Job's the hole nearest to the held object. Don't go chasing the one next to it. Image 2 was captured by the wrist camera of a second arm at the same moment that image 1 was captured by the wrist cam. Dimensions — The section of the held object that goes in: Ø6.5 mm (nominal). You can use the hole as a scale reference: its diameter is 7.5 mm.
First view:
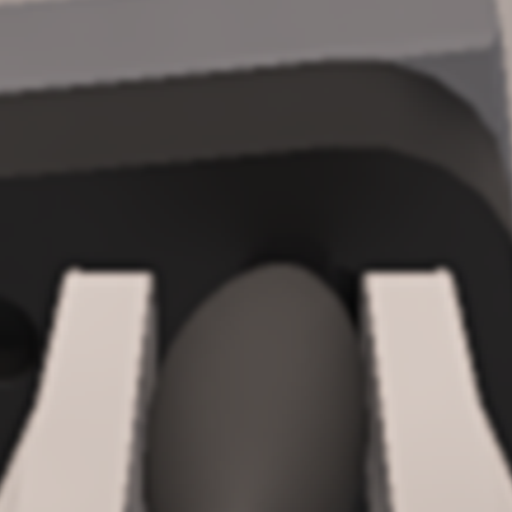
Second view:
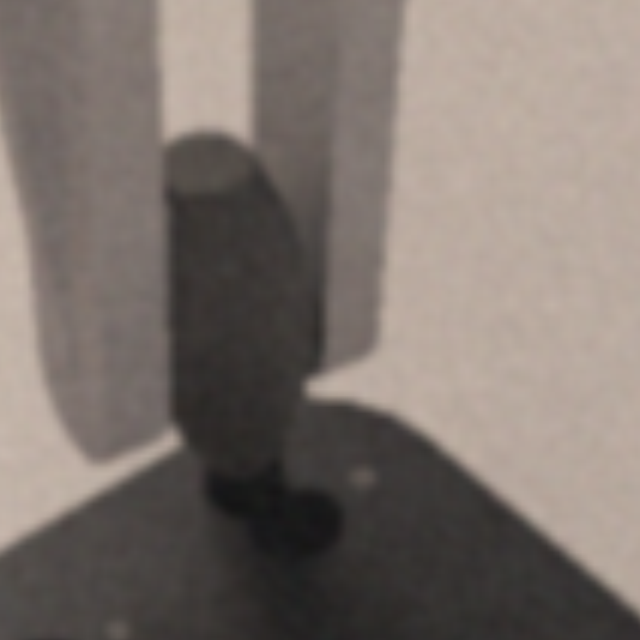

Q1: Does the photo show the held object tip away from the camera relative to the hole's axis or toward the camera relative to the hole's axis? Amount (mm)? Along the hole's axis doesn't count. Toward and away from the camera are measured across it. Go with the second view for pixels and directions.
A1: Away, 2.4 mm
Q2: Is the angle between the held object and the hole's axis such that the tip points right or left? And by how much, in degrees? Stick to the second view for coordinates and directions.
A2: Right, 3°
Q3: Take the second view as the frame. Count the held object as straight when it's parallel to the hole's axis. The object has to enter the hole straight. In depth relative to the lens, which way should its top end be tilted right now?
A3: Away from the lens
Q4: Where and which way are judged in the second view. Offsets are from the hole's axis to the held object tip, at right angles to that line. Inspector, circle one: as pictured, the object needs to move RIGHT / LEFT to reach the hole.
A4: Right
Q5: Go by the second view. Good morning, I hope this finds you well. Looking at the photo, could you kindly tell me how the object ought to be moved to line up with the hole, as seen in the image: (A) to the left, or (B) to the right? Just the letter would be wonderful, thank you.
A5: B
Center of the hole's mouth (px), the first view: [323, 313]
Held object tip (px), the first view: [289, 272]
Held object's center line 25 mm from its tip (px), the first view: [248, 476]
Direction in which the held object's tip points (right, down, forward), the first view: [0.11, -0.29, 0.95]
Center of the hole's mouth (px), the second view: [297, 521]
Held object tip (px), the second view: [245, 489]
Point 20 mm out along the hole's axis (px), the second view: [292, 338]
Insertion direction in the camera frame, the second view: [-0.02, 0.72, 0.69]
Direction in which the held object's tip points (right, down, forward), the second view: [0.03, 0.70, 0.72]
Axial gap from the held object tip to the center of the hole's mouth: 1.5 mm
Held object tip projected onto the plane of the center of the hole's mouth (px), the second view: [246, 502]
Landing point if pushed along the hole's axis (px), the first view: [290, 262]
